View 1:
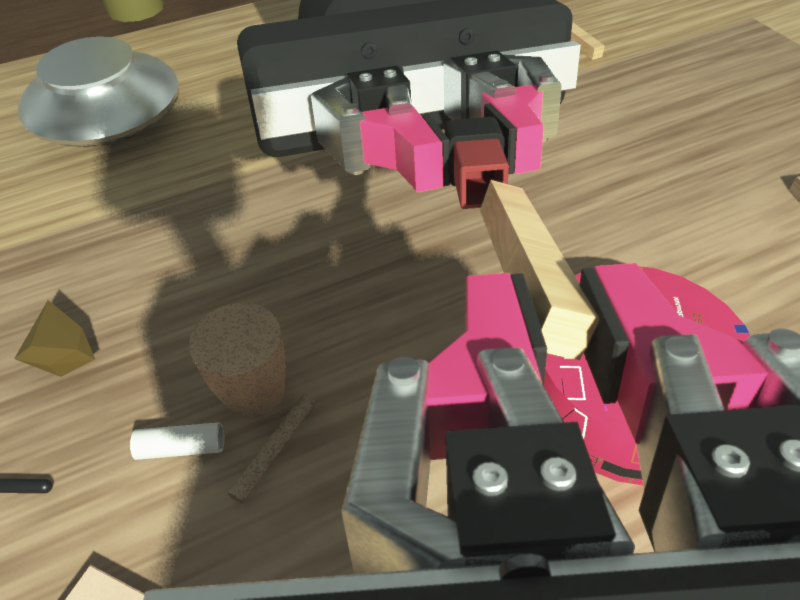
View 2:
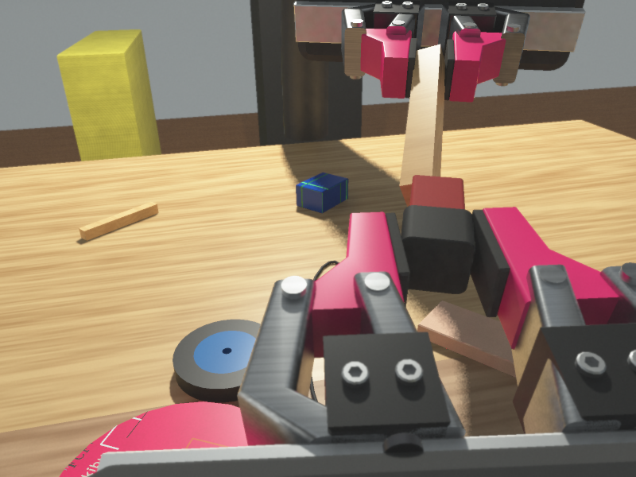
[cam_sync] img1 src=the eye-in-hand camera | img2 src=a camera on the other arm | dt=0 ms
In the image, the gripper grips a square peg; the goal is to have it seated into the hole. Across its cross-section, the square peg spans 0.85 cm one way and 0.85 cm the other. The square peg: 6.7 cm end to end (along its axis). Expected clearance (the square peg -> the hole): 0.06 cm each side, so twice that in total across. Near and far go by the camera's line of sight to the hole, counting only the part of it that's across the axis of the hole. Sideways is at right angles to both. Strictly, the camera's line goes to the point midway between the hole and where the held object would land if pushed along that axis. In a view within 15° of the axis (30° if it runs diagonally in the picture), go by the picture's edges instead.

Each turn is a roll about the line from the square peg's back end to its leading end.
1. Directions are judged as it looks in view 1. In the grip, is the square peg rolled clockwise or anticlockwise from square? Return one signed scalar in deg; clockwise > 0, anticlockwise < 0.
19
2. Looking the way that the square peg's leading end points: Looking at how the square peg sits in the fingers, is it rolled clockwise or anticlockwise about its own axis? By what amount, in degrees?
Clockwise, 19 degrees
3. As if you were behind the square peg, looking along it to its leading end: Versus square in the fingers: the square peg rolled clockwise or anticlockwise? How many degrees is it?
Clockwise, 19 degrees
